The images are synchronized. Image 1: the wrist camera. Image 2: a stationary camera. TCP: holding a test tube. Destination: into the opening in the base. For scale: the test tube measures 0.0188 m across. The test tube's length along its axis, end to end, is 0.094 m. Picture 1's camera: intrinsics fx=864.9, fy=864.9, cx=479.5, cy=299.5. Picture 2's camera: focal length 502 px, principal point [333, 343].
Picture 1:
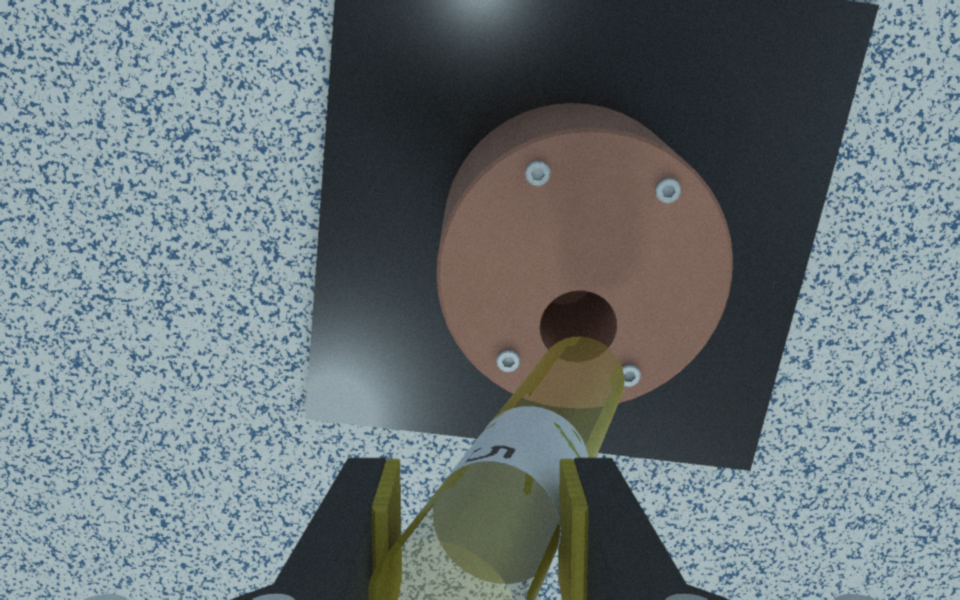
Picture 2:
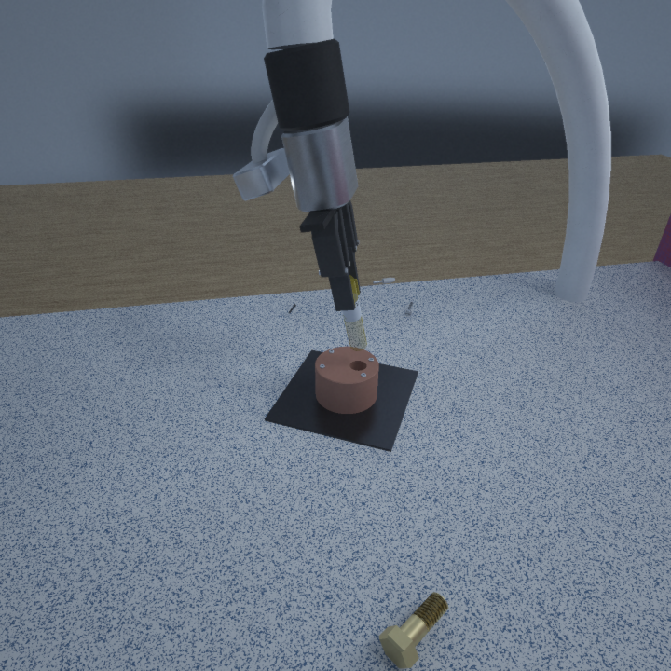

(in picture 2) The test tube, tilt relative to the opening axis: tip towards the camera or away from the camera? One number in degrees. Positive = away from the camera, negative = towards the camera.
16

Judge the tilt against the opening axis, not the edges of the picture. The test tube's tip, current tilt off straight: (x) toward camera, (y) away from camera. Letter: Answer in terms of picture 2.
y

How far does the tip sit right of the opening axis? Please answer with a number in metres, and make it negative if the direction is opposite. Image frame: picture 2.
-0.0003

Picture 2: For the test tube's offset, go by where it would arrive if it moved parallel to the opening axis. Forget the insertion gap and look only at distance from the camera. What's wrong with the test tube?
Too close to the camera.

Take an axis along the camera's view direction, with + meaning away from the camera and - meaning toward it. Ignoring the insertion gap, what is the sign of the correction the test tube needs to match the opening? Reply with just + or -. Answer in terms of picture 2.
+

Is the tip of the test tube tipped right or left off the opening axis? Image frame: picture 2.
Right

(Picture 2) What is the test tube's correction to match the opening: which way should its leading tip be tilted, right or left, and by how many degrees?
Left, 9 degrees
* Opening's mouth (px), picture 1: [578, 326]
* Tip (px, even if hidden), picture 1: [581, 377]
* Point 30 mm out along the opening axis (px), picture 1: [593, 378]
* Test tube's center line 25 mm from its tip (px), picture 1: [559, 415]
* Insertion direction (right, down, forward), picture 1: [0.00, -0.35, 0.94]
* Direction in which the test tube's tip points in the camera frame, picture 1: [0.28, -0.21, 0.93]
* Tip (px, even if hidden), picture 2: [358, 345]
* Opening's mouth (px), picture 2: [358, 365]
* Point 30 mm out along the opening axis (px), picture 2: [359, 343]
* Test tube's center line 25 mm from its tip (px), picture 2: [355, 329]
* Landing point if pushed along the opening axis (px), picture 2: [357, 366]
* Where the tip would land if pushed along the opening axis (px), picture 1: [569, 327]

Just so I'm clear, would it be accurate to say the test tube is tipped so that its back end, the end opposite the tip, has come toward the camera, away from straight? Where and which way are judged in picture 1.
Yes

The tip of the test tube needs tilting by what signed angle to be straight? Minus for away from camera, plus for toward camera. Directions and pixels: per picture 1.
+12°
